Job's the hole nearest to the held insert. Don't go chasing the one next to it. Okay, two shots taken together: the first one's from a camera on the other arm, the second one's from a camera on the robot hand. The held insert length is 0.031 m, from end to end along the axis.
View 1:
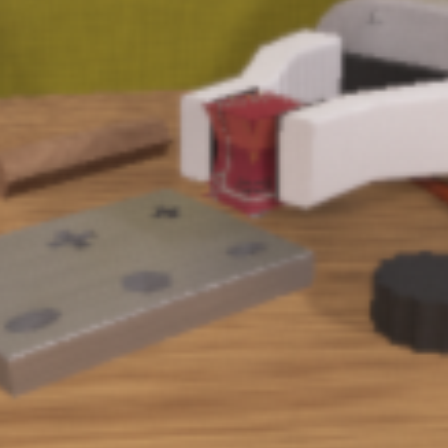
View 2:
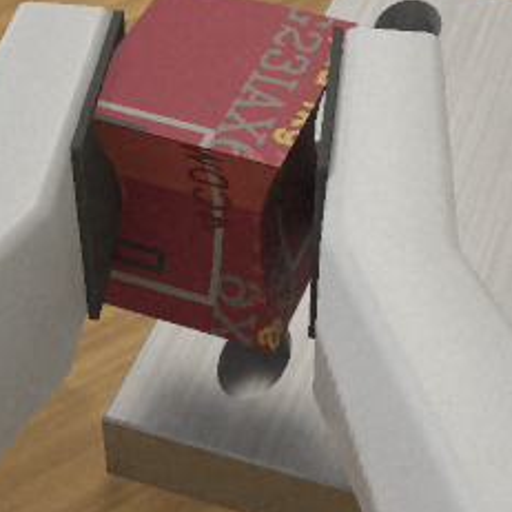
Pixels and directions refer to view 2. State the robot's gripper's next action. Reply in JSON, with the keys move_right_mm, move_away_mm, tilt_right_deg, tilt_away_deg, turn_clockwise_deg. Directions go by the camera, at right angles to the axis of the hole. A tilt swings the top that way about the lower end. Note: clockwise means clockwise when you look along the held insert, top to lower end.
{"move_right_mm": 3.5, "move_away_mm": -0.7, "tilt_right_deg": 0, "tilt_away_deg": 0, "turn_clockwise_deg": -1}
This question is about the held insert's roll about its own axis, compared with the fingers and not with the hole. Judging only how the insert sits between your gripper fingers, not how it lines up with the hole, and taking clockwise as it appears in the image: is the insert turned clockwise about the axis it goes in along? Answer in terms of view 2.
Yes
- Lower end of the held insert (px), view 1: (257, 215)
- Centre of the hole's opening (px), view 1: (246, 249)
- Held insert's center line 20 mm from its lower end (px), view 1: (259, 144)
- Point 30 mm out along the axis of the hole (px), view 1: (248, 144)
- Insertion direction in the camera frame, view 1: [-0.06, 0.85, 0.52]
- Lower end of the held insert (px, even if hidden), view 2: (222, 287)
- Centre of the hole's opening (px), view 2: (254, 356)
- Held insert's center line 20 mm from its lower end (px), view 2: (221, 150)
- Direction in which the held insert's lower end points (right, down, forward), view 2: [-0.05, 0.74, 0.67]
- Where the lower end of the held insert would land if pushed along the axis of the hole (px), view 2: (223, 352)
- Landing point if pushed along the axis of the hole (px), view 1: (256, 252)
